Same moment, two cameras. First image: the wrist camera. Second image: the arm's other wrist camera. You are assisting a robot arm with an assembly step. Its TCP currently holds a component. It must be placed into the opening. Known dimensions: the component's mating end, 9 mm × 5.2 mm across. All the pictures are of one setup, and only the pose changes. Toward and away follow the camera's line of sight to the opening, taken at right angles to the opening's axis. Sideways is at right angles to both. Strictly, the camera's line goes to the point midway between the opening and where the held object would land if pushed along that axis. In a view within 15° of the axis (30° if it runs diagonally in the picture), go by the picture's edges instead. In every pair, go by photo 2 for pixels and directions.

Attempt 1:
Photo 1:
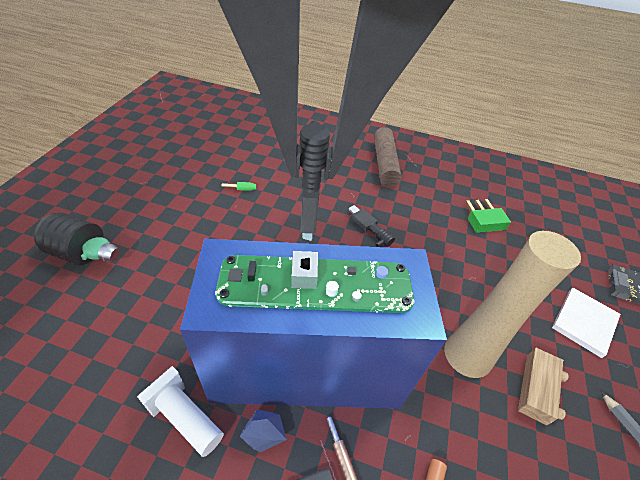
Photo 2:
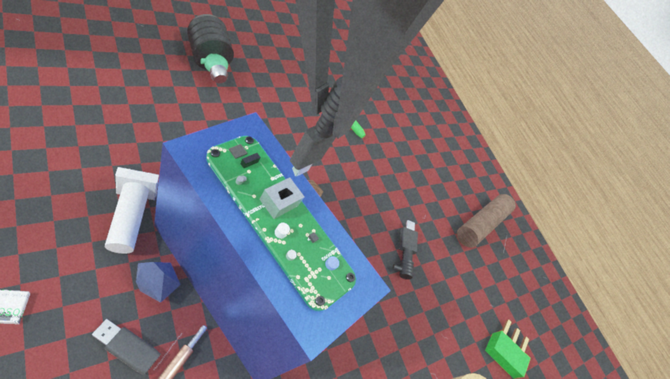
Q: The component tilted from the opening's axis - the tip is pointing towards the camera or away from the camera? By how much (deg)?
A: 0°
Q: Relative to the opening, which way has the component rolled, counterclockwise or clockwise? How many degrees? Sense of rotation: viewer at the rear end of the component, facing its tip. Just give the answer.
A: 0°
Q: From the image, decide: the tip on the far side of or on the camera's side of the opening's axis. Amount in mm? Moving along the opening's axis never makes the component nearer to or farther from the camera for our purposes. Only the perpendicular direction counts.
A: 0.0 mm
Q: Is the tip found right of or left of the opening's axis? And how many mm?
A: 0.0 mm
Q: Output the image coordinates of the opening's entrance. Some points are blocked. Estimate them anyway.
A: (284, 193)

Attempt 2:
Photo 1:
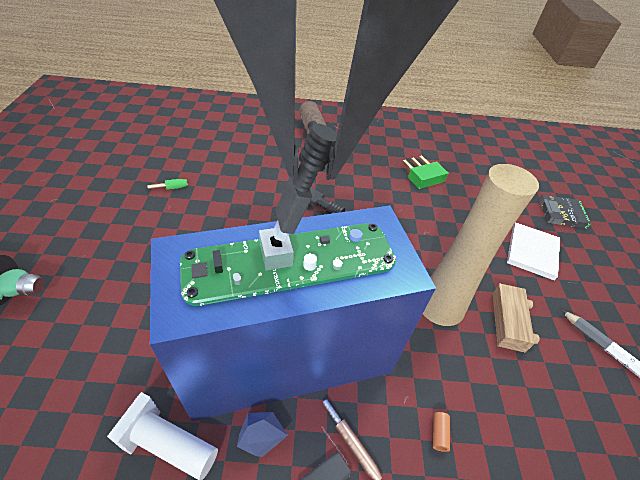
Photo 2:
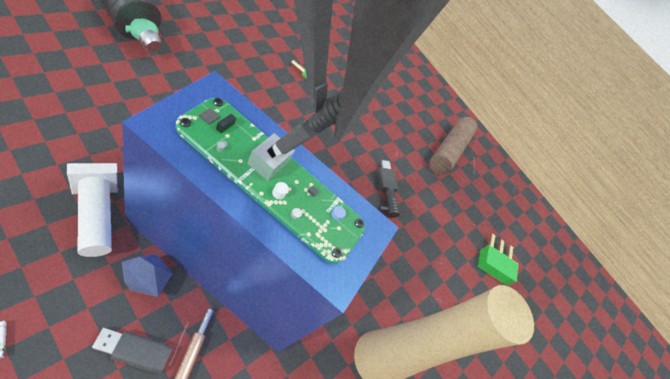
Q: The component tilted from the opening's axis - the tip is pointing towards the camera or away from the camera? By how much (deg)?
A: 6° away
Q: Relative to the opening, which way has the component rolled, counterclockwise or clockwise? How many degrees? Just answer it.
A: 2° clockwise
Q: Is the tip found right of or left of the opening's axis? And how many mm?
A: 1.6 mm right
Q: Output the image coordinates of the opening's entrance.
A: (274, 150)

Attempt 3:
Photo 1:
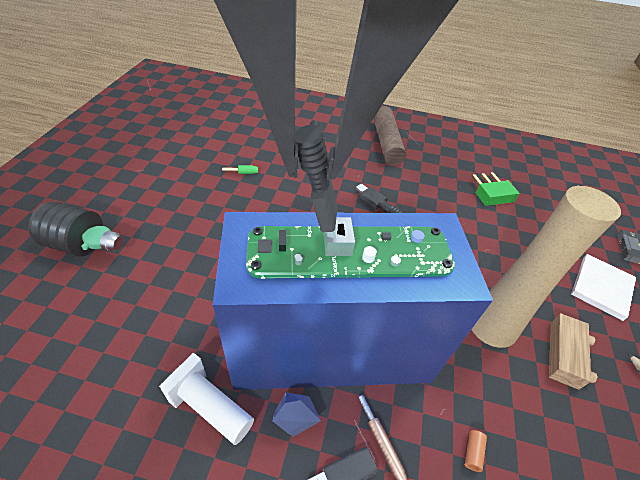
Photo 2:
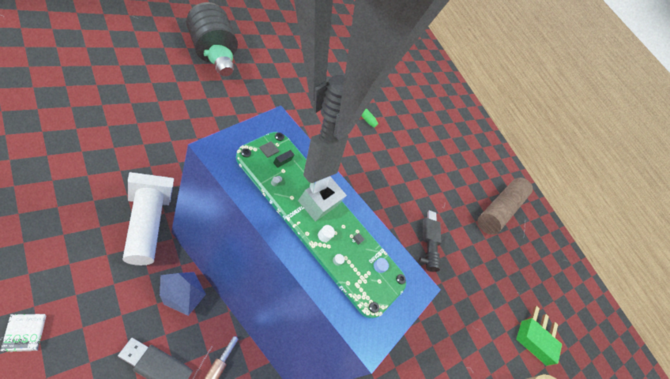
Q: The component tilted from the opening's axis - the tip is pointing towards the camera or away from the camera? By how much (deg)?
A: 3° towards
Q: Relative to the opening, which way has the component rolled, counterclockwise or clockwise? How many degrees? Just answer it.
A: 11° clockwise
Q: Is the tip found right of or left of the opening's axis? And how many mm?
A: 5.5 mm left
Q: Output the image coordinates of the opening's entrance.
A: (326, 192)

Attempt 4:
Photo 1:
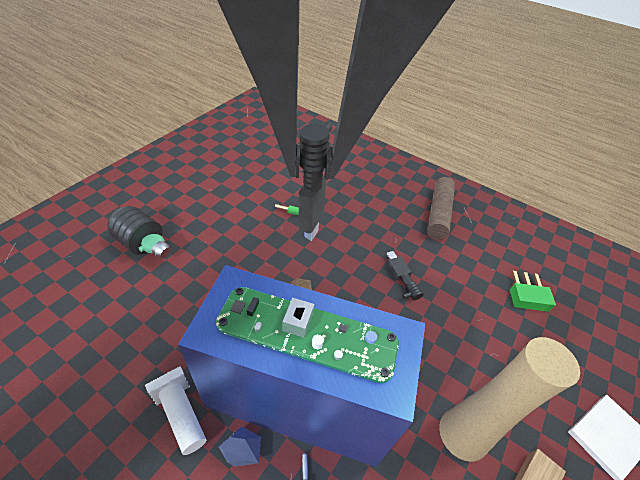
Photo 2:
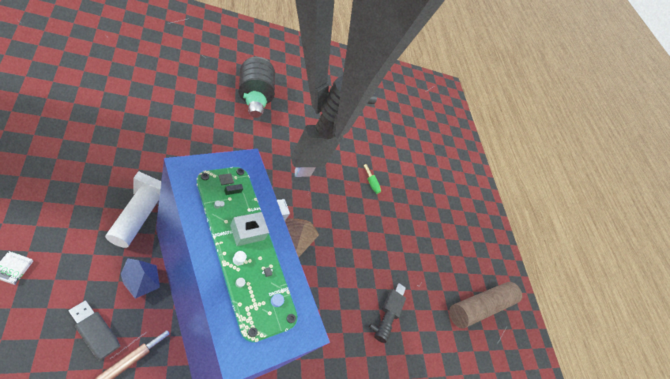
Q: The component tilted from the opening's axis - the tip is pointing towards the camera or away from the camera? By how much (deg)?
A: 0°
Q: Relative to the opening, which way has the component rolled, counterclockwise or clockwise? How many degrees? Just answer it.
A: 7° clockwise
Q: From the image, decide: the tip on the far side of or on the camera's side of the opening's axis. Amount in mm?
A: 9.0 mm to the far side
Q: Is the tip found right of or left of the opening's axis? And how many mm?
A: 9.2 mm right
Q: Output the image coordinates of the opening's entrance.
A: (251, 225)

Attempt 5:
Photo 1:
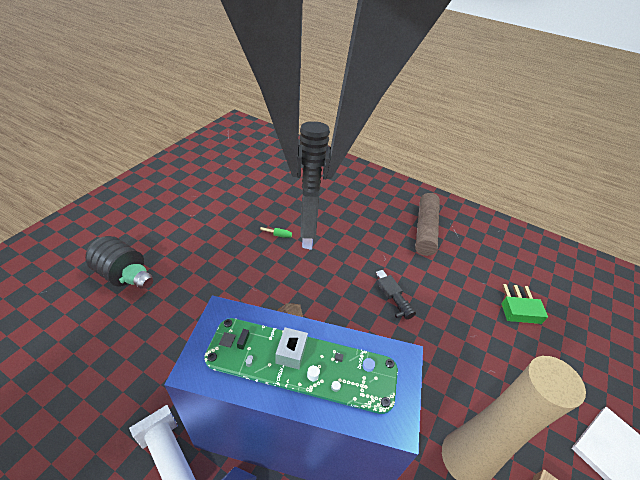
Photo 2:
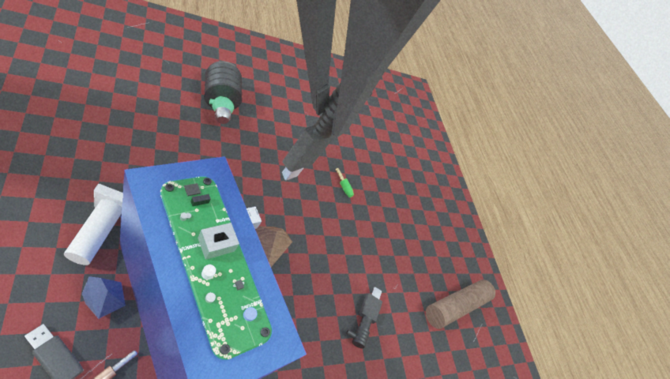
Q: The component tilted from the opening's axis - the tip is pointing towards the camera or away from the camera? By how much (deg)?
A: 7° towards
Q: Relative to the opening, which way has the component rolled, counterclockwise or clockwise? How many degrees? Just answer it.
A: 13° counterclockwise
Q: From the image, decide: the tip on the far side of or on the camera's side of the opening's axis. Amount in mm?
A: 15.6 mm to the far side
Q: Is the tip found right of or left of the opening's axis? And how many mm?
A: 15.1 mm right
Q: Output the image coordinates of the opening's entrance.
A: (220, 236)

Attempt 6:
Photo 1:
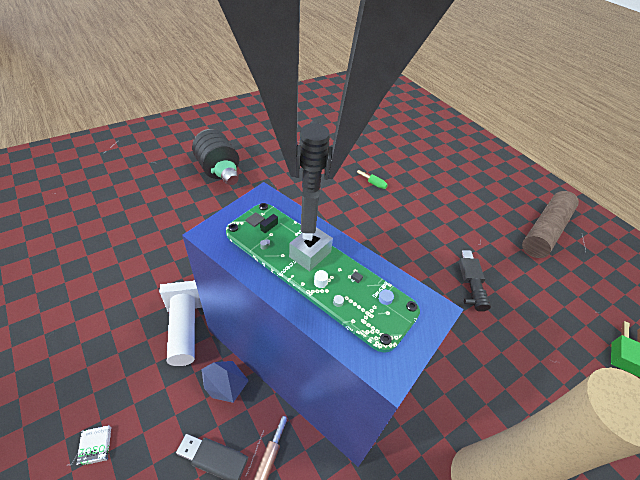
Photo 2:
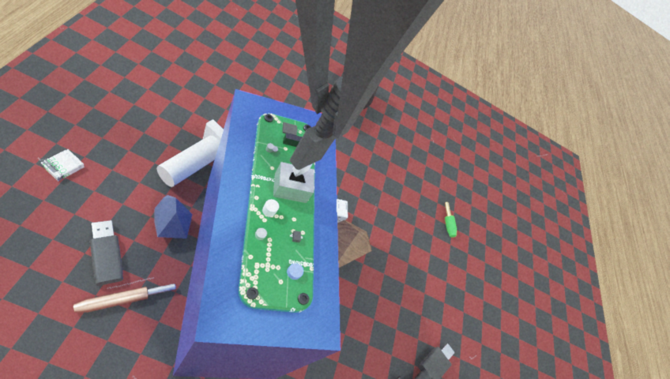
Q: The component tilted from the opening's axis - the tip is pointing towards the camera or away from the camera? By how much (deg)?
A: 0°
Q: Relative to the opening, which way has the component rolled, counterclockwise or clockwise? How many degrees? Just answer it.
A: 40° counterclockwise
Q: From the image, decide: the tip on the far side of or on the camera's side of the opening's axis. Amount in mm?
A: 3.0 mm to the far side
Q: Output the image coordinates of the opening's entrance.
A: (297, 177)
